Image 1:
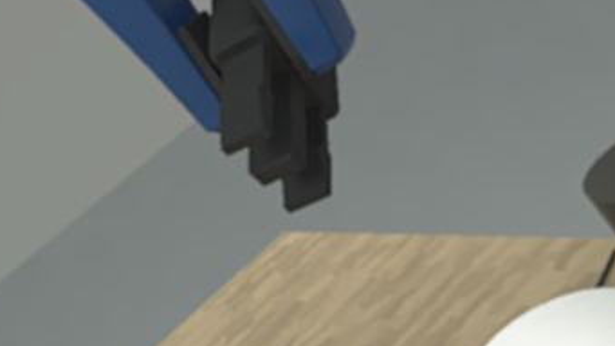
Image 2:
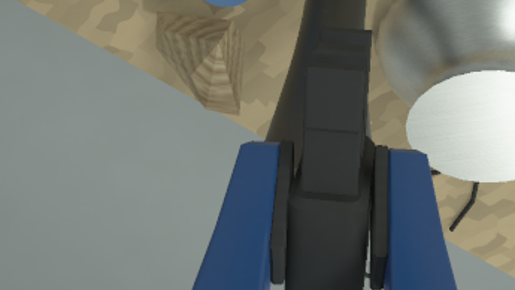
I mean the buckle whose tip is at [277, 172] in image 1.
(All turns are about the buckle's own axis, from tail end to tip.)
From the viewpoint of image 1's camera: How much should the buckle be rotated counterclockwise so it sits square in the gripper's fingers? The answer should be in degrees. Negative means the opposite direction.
4
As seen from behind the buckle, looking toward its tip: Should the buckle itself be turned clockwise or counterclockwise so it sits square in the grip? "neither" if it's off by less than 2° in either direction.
clockwise
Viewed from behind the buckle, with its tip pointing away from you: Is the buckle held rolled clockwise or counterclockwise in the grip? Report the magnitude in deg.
4° counterclockwise
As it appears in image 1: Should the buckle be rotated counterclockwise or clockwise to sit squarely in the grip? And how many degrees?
4° counterclockwise
